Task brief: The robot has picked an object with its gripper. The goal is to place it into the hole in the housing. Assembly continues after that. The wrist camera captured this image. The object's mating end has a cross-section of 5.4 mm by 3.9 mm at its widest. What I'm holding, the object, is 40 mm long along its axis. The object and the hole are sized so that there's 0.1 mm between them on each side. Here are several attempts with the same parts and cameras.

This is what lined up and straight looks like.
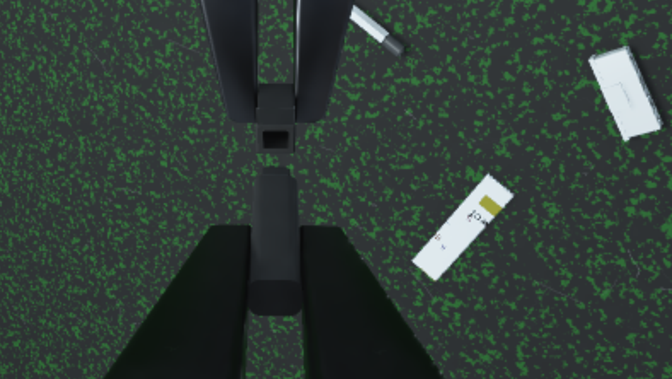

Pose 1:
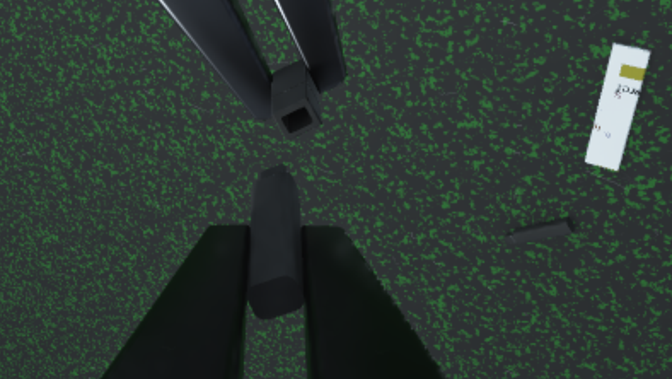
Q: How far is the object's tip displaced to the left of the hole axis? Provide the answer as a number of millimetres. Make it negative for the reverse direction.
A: 4.6
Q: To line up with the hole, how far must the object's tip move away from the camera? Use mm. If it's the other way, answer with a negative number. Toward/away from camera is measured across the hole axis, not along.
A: -7.0
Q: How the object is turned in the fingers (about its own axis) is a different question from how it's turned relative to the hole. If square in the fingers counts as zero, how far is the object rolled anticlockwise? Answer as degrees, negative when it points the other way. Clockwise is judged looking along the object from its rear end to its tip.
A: 23
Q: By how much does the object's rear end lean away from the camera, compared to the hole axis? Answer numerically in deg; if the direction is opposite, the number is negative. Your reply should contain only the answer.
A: 0
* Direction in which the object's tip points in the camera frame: [0.03, -0.34, 0.94]
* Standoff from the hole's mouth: 8.6 mm

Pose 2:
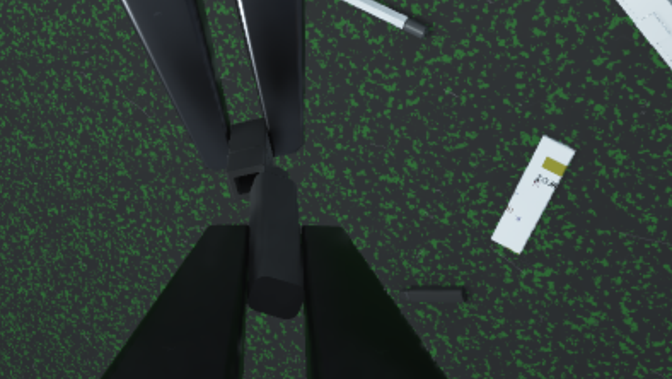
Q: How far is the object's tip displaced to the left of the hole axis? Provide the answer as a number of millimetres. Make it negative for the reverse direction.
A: -4.7
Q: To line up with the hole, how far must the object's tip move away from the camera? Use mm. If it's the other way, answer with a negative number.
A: 6.2
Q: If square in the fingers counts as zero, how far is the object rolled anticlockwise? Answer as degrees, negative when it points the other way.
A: -19
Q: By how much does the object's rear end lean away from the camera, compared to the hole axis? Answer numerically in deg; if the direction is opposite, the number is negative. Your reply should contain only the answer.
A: 0
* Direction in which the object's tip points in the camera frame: [0.02, -0.34, 0.94]
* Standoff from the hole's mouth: 5.8 mm
